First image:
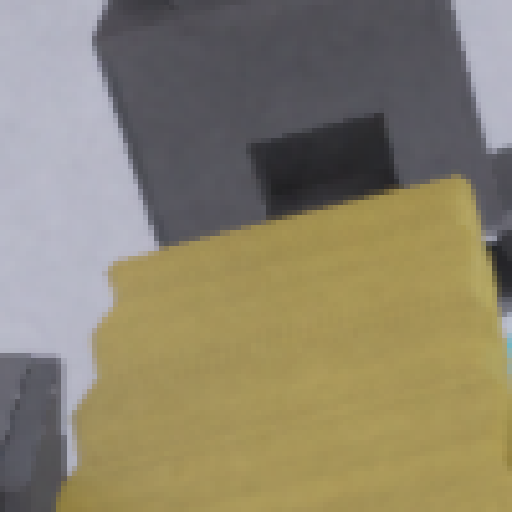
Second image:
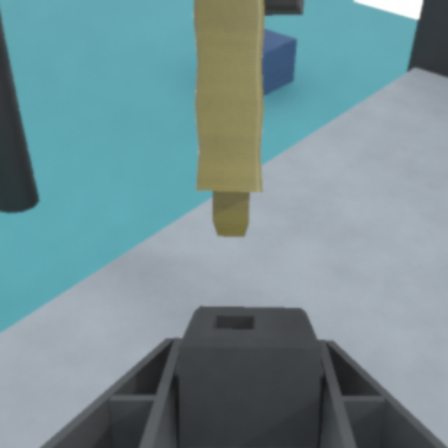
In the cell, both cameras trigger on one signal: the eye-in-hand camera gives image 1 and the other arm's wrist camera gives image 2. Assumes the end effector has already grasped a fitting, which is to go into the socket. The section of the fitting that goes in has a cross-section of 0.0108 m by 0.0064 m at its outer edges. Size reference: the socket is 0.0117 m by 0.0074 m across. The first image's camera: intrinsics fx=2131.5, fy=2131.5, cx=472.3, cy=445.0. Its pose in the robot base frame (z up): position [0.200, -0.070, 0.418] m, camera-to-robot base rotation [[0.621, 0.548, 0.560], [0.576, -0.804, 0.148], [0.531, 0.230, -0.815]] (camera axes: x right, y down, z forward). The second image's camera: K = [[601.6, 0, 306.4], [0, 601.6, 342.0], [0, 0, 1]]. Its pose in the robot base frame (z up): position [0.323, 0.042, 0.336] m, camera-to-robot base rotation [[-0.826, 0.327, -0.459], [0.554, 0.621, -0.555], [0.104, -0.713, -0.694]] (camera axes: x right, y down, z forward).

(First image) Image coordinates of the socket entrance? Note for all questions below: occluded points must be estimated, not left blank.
(325, 170)
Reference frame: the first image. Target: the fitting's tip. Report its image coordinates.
(303, 247)
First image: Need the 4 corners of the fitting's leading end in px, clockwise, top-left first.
(245, 231), (345, 207), (361, 263), (262, 287)
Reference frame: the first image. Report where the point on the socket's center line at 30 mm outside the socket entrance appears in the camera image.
(326, 299)
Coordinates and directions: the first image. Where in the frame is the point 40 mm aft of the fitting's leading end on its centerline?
(300, 474)
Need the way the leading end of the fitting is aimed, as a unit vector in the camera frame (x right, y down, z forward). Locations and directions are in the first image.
[-0.07, -0.43, 0.90]
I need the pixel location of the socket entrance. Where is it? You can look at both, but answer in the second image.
(234, 321)
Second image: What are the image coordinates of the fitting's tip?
(232, 235)
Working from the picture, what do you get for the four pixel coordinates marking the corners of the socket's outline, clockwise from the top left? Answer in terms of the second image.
(216, 314), (253, 315), (254, 329), (213, 328)
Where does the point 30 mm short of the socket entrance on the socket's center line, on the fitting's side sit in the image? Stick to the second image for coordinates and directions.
(235, 157)
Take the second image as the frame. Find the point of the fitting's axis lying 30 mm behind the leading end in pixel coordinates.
(231, 60)
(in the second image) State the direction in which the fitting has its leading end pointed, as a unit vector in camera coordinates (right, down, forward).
[-0.03, 0.97, 0.25]
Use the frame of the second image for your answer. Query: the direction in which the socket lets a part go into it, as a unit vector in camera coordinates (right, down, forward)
[-0.04, 0.97, 0.25]
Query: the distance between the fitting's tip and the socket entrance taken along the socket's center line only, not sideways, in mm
16 mm
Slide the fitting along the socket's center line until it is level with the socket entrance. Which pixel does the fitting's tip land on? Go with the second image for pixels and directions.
(231, 319)
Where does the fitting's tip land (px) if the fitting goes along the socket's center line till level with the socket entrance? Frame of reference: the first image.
(305, 182)
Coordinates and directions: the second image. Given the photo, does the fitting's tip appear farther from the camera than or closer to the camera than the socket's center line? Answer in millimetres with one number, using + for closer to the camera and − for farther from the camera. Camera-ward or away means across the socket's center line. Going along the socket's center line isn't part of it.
-2
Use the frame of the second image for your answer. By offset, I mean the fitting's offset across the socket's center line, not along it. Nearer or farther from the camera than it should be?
farther
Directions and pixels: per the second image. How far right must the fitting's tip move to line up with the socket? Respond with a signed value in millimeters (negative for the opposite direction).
+1
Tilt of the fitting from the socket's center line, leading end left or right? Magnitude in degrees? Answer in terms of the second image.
Right, 0.3°
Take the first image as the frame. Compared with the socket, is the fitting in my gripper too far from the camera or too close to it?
It's too far from the camera.
